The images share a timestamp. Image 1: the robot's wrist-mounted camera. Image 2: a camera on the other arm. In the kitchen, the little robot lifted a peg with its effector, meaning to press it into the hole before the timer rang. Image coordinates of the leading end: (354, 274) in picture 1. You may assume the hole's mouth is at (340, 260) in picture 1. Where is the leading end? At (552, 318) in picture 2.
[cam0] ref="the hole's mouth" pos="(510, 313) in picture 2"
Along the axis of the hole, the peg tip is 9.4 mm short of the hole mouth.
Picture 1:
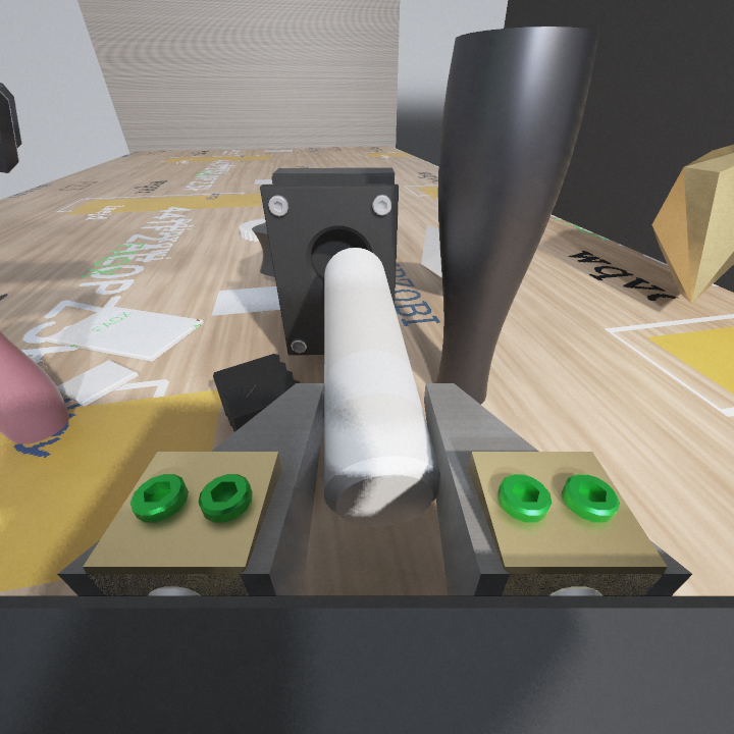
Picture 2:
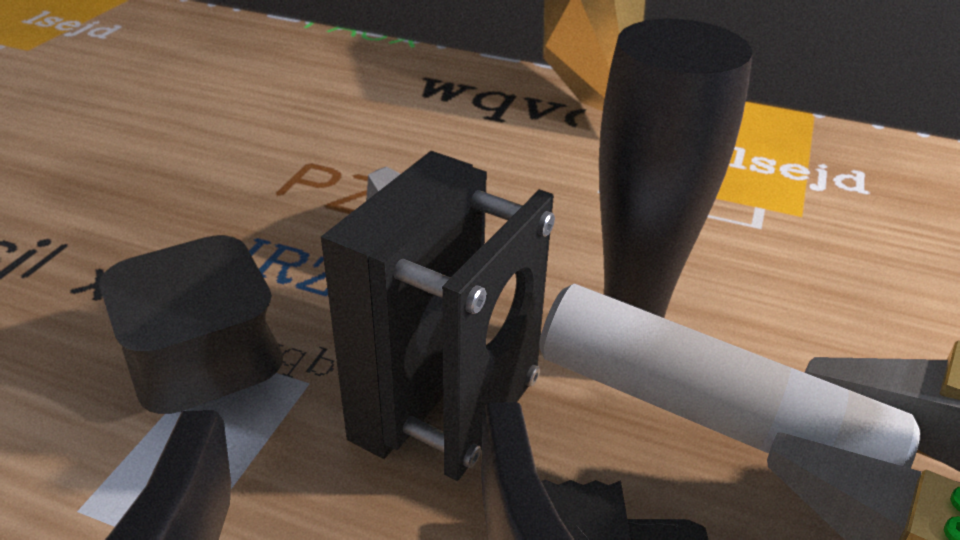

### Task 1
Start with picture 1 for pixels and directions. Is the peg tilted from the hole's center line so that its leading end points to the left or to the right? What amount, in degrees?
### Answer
left, 4.6°

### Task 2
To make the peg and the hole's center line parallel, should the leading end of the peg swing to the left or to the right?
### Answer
right

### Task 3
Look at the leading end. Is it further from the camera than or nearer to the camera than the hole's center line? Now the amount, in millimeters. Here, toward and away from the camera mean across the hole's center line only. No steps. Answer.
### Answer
further, 0.8 mm

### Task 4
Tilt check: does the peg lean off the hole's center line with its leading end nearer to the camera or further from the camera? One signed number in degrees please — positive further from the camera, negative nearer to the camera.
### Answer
-3.7

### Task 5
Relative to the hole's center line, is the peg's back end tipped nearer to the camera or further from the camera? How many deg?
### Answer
further, 3.7°
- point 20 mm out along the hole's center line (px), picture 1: (337, 283)
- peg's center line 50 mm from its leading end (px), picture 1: (367, 367)
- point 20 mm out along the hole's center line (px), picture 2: (582, 342)
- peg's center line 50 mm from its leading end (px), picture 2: (746, 397)
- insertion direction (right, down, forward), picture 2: [-0.86, -0.34, 0.38]
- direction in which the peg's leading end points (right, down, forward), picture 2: [-0.89, -0.35, 0.28]
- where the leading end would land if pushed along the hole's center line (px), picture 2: (520, 305)
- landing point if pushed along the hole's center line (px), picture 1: (354, 264)
